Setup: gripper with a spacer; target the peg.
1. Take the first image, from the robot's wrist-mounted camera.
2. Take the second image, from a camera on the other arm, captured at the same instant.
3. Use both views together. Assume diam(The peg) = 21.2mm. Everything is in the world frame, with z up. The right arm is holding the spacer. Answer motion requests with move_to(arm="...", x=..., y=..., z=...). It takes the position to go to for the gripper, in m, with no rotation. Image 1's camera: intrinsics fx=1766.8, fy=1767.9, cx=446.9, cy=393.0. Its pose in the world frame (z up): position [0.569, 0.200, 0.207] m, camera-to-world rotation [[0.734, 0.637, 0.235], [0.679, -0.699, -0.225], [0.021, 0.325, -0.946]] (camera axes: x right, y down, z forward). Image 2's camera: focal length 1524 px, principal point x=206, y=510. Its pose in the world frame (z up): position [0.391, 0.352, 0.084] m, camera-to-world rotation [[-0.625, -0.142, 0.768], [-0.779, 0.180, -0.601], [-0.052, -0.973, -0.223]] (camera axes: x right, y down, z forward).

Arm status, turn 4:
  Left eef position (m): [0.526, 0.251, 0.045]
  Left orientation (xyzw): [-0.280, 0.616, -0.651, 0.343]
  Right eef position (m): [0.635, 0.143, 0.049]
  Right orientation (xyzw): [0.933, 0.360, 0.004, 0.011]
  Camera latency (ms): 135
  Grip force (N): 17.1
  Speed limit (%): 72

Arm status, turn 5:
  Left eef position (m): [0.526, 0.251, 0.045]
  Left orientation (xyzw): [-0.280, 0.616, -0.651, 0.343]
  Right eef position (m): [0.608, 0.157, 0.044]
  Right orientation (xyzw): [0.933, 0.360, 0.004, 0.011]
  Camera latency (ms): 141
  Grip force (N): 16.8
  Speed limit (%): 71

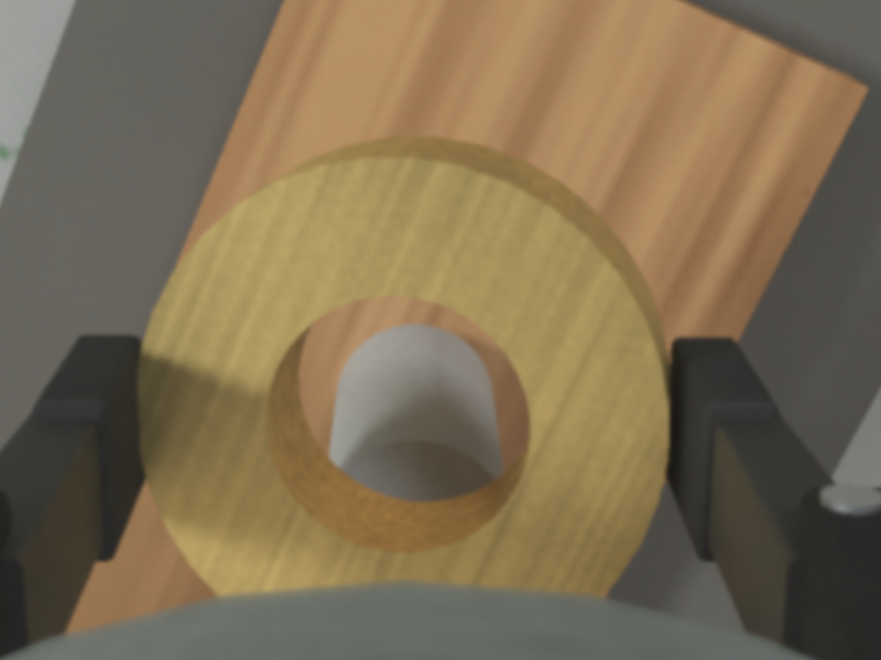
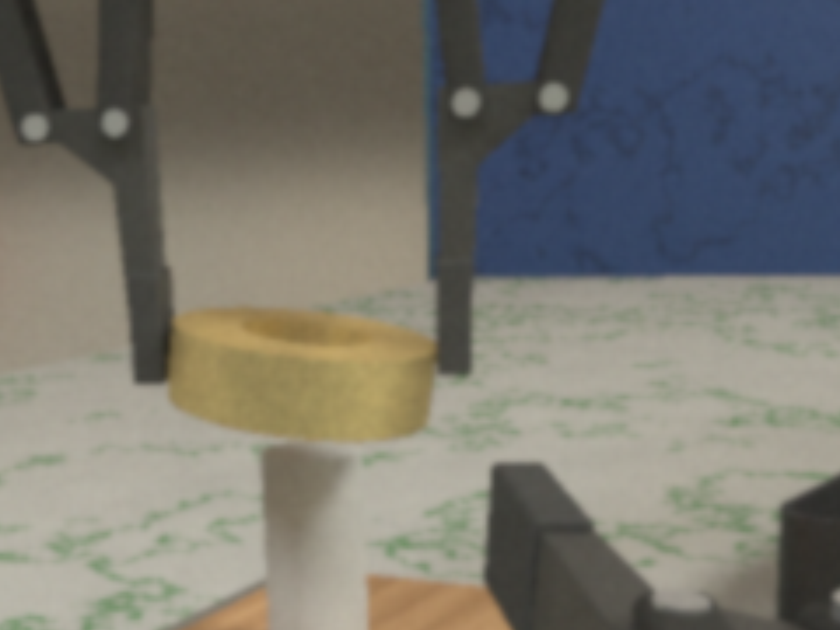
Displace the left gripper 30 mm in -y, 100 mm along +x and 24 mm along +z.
move_to(arm="left", x=0.626, y=0.221, z=0.069)
